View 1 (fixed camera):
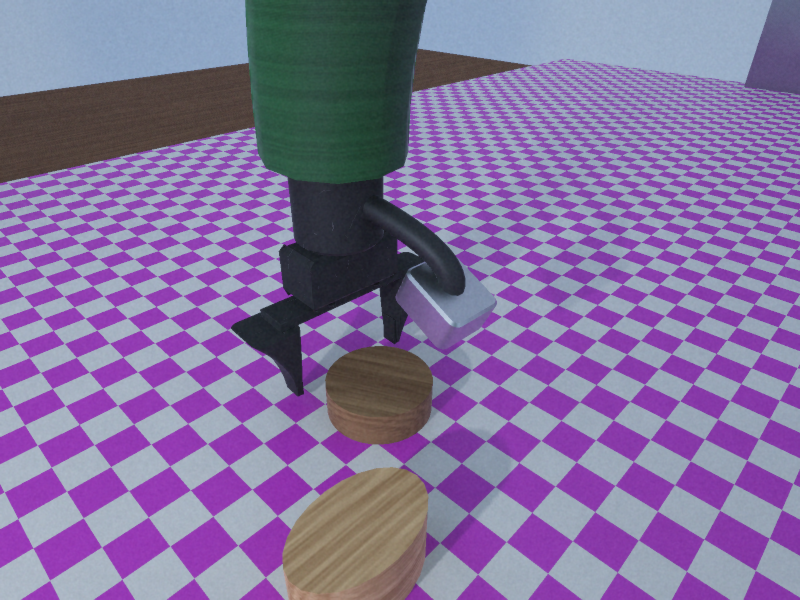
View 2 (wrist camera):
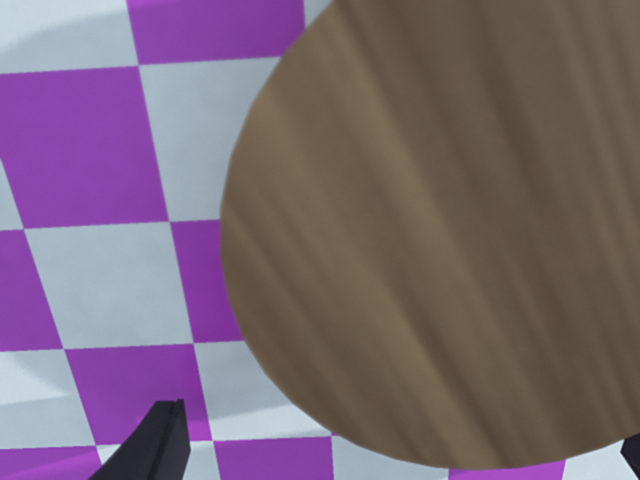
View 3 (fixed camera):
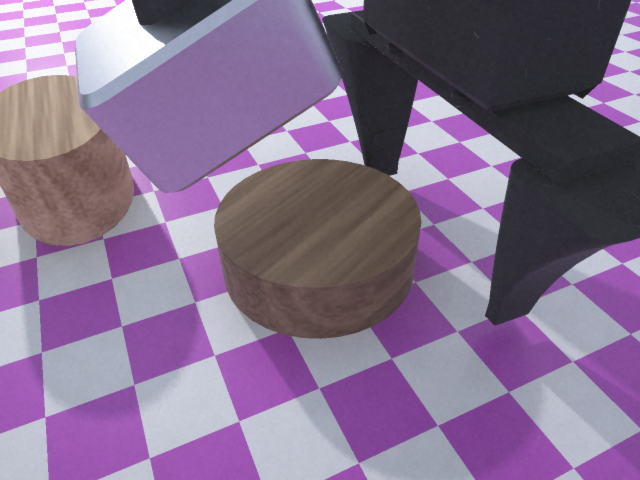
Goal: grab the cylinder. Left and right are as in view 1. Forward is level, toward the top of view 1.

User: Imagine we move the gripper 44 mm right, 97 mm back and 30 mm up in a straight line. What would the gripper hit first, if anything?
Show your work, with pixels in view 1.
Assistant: Path of the gripper's tip: (346, 363) to (418, 442)
Height above the table: 5 mm to 35 mm
After 40 mm, a finger hits the cylinder at (417, 362).
Answer: The cylinder
